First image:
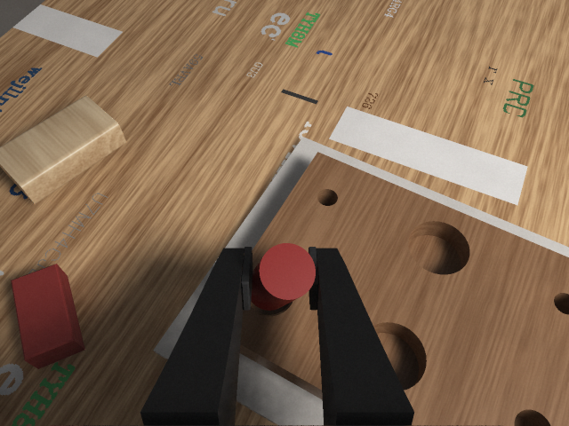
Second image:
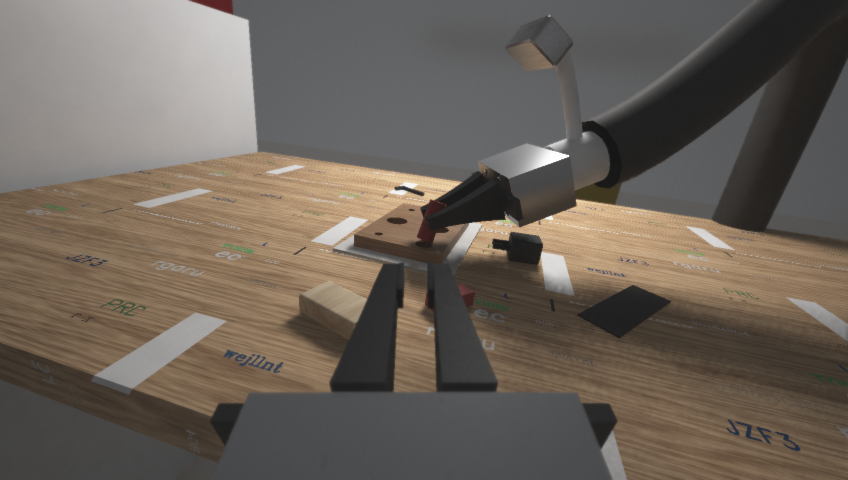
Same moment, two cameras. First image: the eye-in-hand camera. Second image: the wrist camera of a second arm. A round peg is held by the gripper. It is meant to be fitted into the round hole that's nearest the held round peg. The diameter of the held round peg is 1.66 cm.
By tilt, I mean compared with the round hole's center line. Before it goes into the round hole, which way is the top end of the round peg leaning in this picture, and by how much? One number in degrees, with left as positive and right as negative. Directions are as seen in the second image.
-14°

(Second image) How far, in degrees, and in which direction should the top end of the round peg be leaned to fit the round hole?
14° to the left

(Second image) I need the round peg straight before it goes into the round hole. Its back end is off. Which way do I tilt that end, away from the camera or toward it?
Toward the camera.
